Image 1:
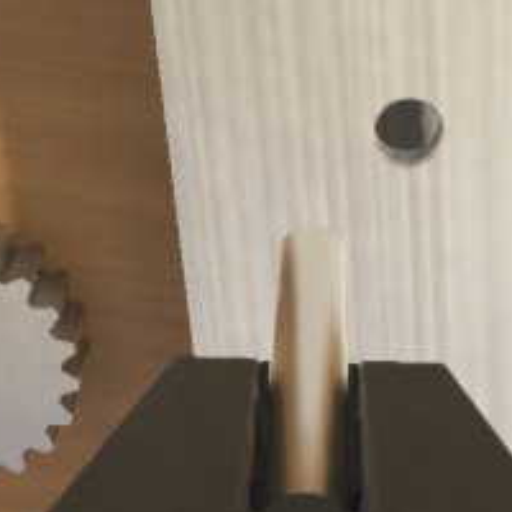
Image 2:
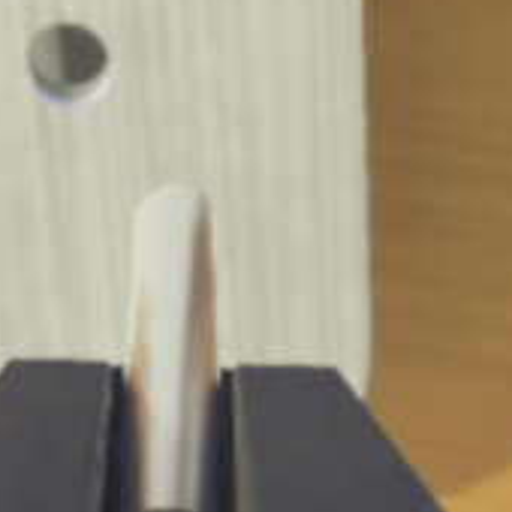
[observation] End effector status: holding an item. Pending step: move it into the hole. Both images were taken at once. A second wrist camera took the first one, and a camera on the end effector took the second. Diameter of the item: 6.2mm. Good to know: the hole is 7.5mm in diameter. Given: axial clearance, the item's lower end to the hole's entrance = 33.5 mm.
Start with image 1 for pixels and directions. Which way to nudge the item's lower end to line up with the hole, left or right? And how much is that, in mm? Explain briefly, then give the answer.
Leading end at (312, 254), hole at (407, 132)
Gap along the axis ≈ 33.5 mm
Pushed straight in, it lands at (315, 128)
Its miss has a component of 91.8 px left
Scale that way ≈ 8.88 px/mm
Offset = 91.8 / 8.88 = 10.3 mm
Final answer: Right, 10.3 mm
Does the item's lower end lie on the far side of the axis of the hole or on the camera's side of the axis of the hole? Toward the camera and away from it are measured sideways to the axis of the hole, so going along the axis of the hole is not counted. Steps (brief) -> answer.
Image 1: leading end at (312, 254), hole at (407, 132)
Image 2: leading end at (176, 221), hole at (68, 64)
Let g be the gap along the axis, d the offset away from image 1's camera, and s the offset to the right in image 1
s ≈ -10.3 mm
In image 1 it looks 10.2 mm out along the axis: 0.36 g + 0.93 d + 0.07 s = 10.2
In image 2 it looks 10.5 mm out along the axis: 0.35 g - 0.91 d + 0.22 s = 10.5
Solving: g = 33.4 mm, d = -1.2 mm
Final answer: Camera's side
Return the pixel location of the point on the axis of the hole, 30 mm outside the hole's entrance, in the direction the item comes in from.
(420, 244)
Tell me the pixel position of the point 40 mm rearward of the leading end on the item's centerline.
(306, 487)
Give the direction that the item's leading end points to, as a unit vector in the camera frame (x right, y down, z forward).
[0.04, -0.50, 0.87]
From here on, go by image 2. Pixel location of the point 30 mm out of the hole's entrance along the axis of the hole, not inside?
(46, 196)
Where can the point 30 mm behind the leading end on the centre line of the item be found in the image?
(171, 417)
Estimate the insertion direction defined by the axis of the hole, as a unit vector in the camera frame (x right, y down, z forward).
[0.04, -0.50, 0.87]
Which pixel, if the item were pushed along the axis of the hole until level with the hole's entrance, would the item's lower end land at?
(180, 70)
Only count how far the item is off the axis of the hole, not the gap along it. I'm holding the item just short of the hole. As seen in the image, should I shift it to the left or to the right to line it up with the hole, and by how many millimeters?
To the left, 10.4 mm
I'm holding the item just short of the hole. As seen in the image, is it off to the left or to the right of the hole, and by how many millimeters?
To the right, 10.4 mm
